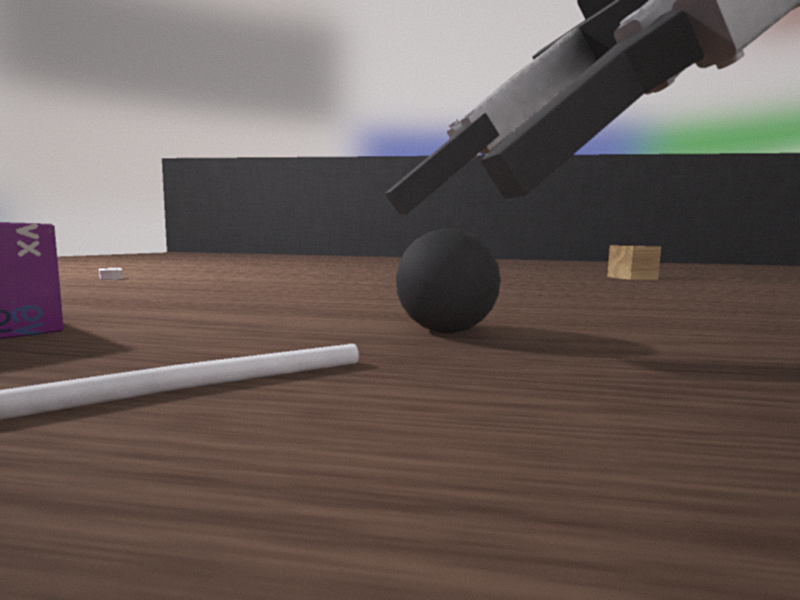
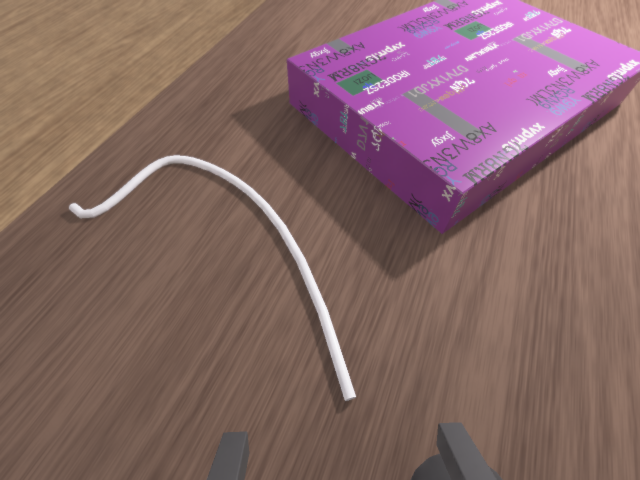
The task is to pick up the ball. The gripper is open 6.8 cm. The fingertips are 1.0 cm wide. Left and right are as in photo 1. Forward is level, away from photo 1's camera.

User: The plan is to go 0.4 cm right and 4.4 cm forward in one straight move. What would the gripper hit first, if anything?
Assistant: Nothing
